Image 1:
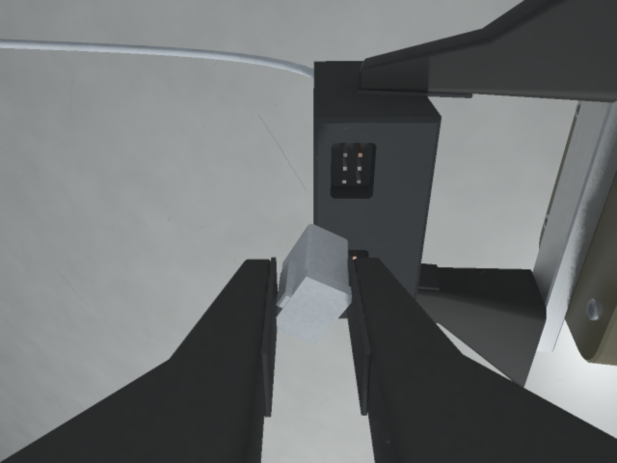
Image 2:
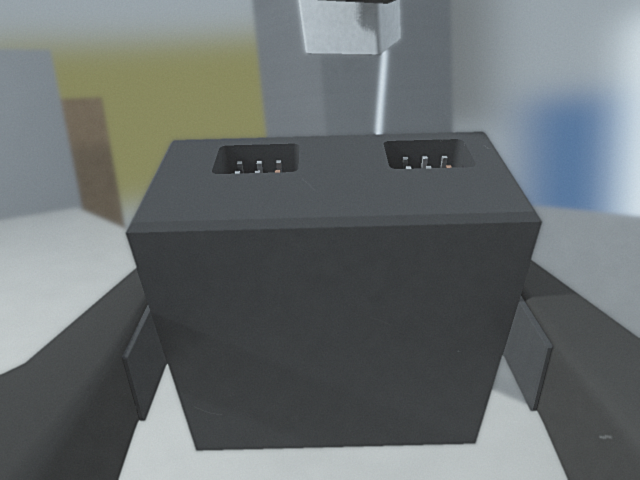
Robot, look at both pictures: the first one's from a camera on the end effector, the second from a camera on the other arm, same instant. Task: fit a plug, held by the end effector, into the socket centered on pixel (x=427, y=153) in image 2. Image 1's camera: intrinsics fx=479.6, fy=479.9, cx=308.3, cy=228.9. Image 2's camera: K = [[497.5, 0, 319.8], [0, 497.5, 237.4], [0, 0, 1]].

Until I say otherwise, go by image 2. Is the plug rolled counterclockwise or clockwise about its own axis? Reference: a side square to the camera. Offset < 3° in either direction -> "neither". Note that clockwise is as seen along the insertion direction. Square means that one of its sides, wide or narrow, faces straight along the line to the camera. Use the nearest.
clockwise
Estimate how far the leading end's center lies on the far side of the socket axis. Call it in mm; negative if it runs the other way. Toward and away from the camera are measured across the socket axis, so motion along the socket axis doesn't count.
6
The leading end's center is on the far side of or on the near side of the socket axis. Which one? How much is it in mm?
6 mm to the far side
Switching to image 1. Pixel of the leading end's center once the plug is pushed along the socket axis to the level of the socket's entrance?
[314, 217]
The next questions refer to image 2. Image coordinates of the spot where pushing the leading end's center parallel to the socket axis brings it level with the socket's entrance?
[352, 132]
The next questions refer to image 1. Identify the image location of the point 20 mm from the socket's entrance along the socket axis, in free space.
[360, 220]
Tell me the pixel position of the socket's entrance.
[352, 171]
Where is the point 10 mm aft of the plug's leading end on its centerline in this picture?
[312, 288]
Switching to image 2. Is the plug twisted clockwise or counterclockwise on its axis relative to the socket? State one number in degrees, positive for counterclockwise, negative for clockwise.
-29
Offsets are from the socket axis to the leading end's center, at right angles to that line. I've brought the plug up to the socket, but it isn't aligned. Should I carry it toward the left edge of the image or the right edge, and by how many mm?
The right edge, 12 mm
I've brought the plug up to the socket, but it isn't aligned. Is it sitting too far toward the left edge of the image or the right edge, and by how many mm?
The left edge, 12 mm
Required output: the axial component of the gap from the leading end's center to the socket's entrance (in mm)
13
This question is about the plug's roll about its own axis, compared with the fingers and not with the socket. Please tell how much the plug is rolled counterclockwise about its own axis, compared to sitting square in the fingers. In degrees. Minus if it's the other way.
-28
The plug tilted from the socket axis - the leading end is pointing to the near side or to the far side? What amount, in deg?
1° to the near side
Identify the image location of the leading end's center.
[353, 47]
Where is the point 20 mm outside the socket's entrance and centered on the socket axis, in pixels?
[444, 9]
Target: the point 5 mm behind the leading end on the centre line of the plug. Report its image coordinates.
[350, 10]
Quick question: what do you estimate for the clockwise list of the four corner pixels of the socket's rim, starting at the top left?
[382, 141], [462, 138], [477, 166], [389, 169]
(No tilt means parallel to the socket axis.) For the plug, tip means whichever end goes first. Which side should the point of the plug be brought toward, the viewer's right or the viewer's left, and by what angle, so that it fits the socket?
The viewer's left, 6°
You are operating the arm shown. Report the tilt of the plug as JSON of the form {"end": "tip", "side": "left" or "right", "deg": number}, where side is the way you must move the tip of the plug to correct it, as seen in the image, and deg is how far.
{"end": "tip", "side": "left", "deg": 6}
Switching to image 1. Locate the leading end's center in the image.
[314, 252]
